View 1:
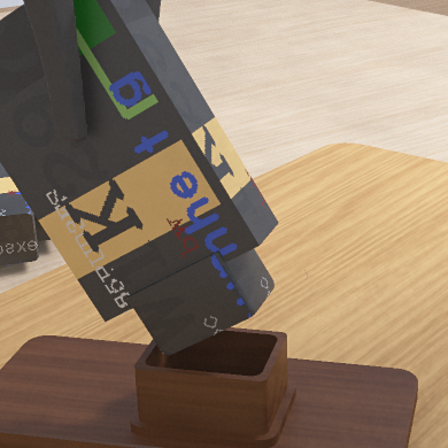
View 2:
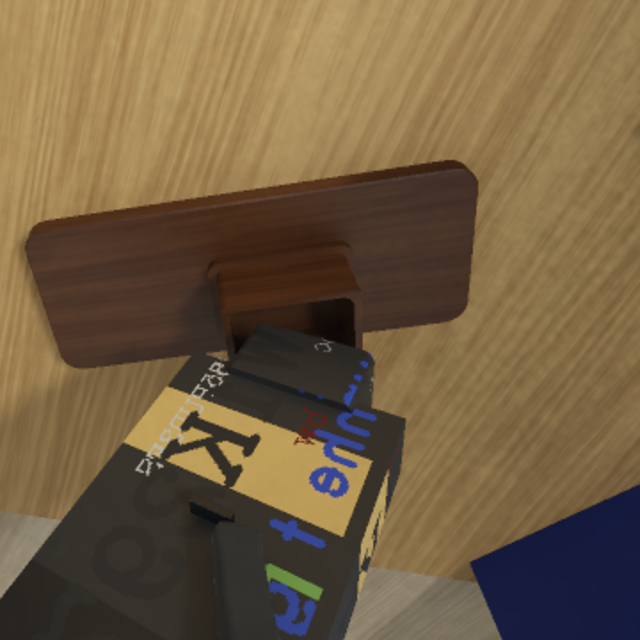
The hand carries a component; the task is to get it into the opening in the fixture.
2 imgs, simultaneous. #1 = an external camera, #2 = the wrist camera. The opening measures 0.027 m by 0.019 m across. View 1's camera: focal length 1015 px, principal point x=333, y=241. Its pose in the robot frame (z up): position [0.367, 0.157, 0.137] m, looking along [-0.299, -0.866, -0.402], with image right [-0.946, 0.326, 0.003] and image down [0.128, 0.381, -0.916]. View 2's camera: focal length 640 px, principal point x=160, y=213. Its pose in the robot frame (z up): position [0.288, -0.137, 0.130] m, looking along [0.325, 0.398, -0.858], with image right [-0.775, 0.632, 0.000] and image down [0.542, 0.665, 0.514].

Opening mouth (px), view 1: x=212, y=349
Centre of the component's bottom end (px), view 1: x=221, y=321
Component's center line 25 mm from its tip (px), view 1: x=161, y=226
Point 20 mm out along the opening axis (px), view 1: x=208, y=270
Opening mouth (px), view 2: x=293, y=337
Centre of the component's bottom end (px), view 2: x=314, y=366
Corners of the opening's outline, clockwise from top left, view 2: x=228, y=313, x=354, y=296, x=355, y=361, x=238, y=375
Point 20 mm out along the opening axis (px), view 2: x=312, y=407
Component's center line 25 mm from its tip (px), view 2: x=266, y=452
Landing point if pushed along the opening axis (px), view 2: x=306, y=339
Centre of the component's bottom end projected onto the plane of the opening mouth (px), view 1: x=222, y=353
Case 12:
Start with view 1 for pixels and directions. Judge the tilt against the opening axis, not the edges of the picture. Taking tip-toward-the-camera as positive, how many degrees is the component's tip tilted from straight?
14.2 degrees
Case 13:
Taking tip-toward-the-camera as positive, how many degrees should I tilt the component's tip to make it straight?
-14.2 degrees
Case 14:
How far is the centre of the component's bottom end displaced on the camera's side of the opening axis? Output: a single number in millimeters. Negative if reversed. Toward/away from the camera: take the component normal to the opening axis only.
1.9
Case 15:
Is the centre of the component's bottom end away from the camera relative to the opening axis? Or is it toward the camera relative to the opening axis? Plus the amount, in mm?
Toward, 1.9 mm
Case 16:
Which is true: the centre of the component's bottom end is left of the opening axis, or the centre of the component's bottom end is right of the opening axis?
Right
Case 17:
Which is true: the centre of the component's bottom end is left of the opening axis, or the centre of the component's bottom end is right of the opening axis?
Right
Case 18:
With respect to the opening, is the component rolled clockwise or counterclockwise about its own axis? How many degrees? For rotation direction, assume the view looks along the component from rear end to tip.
Clockwise, 3.0 degrees
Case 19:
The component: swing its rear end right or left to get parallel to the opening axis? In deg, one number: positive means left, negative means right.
-28.4
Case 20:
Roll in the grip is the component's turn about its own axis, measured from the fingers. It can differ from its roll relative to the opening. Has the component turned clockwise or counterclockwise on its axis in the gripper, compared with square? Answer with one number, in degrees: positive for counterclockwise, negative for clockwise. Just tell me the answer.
18.5
